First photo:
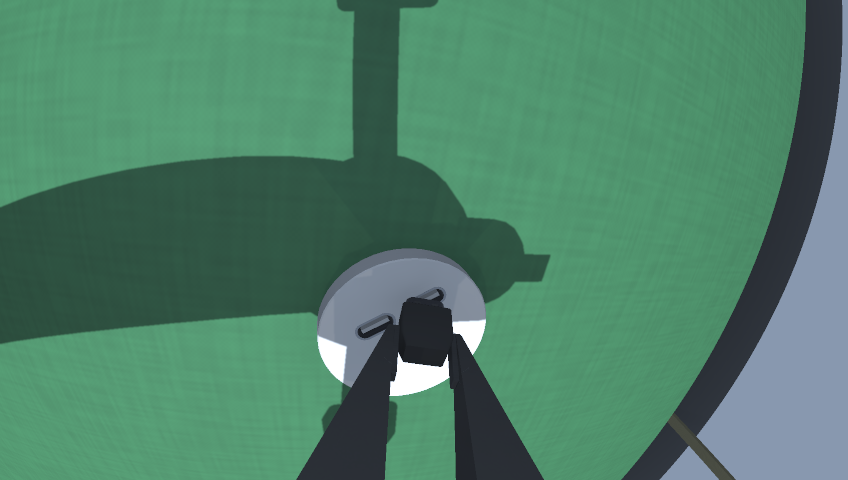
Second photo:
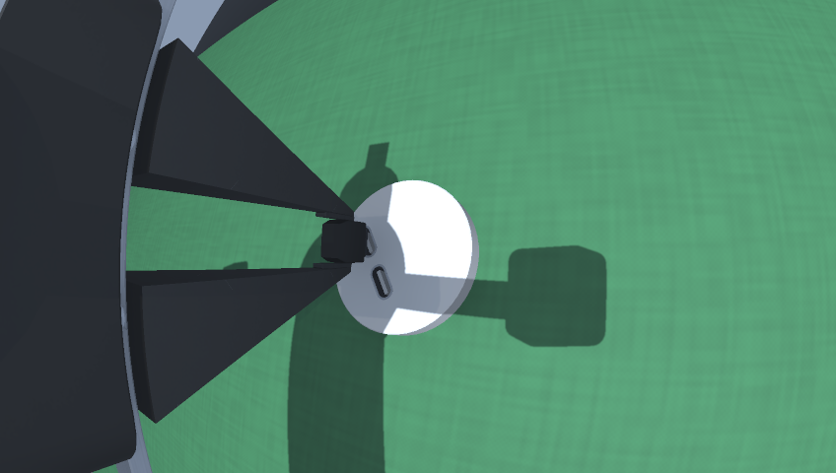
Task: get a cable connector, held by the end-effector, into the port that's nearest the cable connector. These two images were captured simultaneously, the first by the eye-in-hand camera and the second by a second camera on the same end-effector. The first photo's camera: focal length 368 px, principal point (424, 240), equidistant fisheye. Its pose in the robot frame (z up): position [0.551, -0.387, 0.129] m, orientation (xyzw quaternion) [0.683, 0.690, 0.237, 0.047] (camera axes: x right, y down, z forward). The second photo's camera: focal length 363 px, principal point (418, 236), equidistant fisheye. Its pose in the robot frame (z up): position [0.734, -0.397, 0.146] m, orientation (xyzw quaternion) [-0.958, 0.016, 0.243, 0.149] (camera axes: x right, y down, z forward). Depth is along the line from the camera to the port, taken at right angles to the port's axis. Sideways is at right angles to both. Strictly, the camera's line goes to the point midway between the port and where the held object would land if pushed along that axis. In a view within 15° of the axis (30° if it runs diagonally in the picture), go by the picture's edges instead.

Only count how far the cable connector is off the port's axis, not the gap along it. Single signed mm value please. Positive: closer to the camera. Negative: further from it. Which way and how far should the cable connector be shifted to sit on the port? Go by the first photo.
-1.0

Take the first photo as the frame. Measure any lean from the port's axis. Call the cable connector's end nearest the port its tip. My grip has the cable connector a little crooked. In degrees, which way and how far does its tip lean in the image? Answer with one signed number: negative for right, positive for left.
-16°

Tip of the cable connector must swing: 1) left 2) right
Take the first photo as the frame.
1

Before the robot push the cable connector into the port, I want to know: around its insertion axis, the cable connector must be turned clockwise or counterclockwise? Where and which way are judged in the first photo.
Counterclockwise

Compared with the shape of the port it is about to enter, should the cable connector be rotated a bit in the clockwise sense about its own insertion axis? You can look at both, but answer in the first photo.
No

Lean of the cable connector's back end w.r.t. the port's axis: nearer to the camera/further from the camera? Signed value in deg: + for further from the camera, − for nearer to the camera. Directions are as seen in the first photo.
1
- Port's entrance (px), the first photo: (425, 301)
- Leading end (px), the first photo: (424, 304)
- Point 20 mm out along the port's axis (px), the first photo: (440, 330)
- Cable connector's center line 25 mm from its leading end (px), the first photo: (424, 351)
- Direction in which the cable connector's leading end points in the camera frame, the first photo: [0.00, -0.50, 0.86]
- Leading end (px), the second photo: (361, 242)
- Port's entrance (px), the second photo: (366, 241)
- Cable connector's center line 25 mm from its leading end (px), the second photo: (333, 240)
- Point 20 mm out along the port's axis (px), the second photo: (340, 229)
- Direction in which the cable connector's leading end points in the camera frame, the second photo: [0.35, 0.04, 0.94]
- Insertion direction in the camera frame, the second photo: [0.47, 0.28, 0.84]
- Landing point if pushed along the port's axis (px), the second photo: (365, 244)
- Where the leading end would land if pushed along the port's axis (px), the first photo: (422, 300)

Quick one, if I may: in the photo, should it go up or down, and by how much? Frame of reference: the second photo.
Up, 1.4 mm

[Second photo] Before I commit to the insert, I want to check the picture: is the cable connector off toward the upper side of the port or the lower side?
It's off toward the lower side in the picture.
